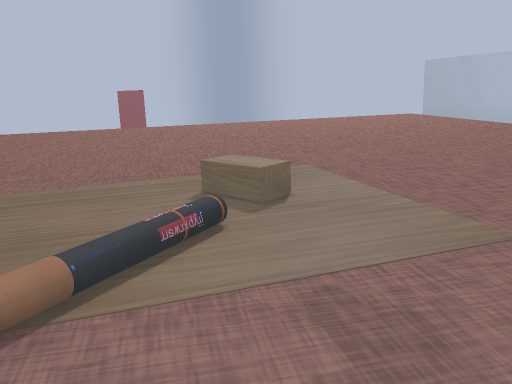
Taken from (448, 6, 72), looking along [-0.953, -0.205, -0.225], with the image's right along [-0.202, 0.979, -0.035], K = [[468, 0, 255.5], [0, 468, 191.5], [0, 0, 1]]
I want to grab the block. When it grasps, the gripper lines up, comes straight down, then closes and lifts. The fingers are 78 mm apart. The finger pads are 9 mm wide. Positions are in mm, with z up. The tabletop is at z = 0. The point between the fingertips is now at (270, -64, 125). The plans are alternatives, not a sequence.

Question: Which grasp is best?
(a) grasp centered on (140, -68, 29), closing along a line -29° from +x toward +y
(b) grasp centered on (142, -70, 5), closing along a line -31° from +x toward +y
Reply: (b)
